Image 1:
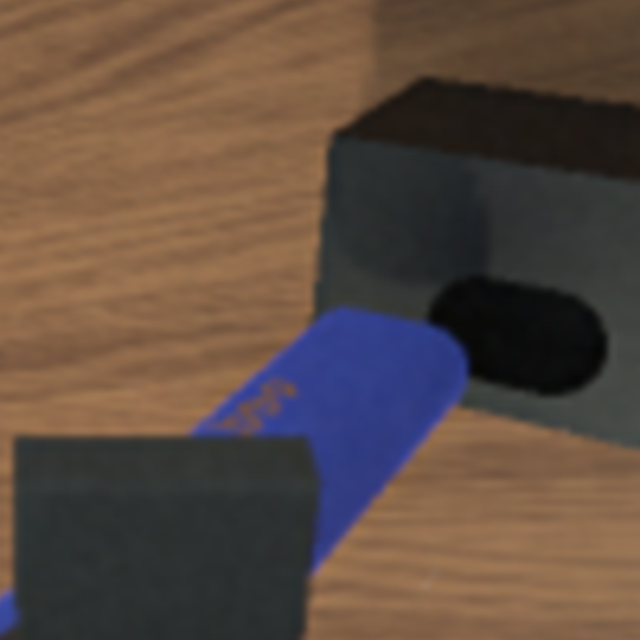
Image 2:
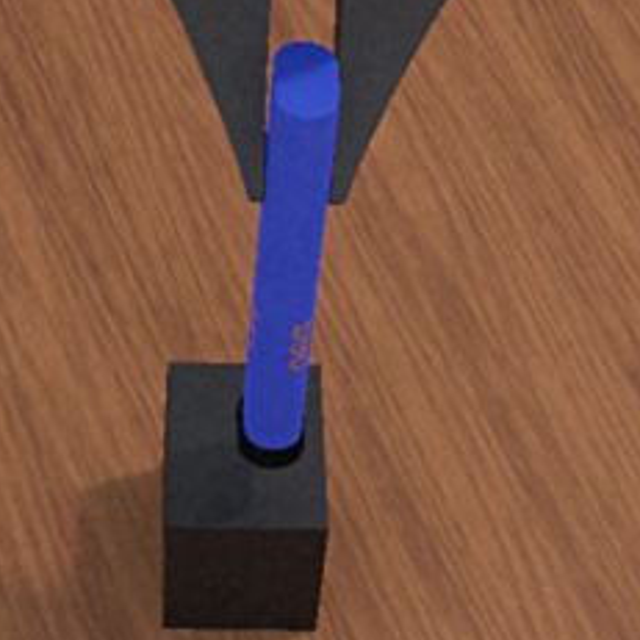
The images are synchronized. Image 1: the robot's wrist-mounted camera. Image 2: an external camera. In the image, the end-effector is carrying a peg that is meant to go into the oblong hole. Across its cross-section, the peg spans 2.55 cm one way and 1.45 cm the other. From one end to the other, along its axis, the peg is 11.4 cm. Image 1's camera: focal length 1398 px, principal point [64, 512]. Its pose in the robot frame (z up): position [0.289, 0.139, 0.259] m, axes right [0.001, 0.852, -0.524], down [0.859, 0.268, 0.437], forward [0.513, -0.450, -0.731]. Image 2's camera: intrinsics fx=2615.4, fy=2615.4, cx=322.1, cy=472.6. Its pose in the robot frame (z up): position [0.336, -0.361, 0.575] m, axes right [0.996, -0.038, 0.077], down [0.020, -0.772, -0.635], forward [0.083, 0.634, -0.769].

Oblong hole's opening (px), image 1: [514, 336]
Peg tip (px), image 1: [385, 361]
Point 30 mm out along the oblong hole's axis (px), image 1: [454, 408]
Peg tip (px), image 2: [272, 411]
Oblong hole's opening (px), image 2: [270, 427]
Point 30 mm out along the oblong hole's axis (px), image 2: [277, 352]
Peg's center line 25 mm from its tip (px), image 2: [278, 346]
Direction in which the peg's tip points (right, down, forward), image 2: [-0.08, 0.64, 0.77]
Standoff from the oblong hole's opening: 22.1 mm
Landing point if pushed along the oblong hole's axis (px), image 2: [267, 466]
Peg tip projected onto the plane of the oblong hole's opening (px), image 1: [433, 312]
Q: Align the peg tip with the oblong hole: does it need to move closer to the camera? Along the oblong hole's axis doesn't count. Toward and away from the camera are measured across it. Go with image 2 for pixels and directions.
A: No
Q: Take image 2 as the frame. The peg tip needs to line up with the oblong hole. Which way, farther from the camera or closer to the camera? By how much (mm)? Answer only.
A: 13.5 mm farther
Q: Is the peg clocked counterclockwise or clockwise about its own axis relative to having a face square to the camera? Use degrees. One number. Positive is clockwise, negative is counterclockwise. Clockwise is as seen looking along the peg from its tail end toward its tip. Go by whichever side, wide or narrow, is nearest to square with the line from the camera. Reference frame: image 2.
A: -6
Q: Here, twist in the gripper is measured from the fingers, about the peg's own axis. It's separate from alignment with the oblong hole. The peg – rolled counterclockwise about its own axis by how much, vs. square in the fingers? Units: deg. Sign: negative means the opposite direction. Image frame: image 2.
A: 0
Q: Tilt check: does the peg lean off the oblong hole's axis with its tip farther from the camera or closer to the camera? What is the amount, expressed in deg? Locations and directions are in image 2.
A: 0 deg
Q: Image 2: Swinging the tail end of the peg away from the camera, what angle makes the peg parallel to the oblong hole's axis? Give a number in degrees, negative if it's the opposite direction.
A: 0
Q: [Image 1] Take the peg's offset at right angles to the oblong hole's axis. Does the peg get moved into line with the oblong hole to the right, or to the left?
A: right
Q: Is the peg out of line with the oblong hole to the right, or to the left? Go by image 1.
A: left
